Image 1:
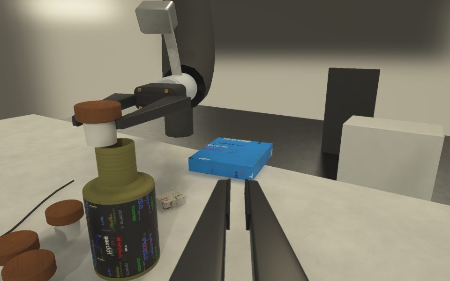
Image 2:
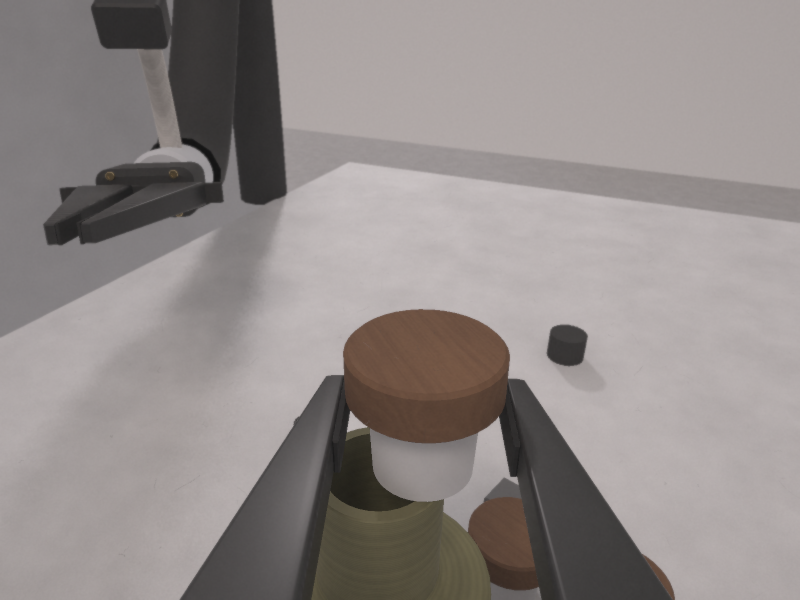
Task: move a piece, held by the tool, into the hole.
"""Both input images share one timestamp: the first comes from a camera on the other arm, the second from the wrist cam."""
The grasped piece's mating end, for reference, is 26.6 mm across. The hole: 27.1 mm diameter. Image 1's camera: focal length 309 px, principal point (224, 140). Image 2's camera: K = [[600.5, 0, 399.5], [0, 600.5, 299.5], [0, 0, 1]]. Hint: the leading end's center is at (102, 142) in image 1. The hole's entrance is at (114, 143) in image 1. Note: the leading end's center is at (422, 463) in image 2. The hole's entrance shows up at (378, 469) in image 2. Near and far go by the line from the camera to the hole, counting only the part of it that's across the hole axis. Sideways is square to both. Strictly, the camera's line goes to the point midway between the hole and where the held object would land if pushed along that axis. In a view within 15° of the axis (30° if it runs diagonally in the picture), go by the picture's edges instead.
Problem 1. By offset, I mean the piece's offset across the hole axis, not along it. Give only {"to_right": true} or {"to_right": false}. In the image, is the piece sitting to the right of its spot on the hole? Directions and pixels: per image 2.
{"to_right": true}
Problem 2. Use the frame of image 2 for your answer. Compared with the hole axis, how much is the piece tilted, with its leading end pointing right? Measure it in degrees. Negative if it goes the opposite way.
1
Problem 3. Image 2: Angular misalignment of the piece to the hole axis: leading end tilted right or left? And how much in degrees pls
right, 1°
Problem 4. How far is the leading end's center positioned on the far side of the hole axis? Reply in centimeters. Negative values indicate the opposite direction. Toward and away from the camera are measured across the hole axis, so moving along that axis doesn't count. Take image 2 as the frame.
0.2
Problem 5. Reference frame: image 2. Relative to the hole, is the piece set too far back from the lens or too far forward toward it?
Too far back from the lens, 2 mm.
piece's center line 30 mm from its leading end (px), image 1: (98, 109)
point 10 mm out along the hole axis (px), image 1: (113, 132)
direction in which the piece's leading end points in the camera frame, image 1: [-0.01, 0.95, 0.30]
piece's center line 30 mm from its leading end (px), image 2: (425, 363)
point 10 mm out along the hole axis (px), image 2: (378, 437)
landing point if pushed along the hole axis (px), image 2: (422, 464)
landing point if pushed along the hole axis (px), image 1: (102, 143)
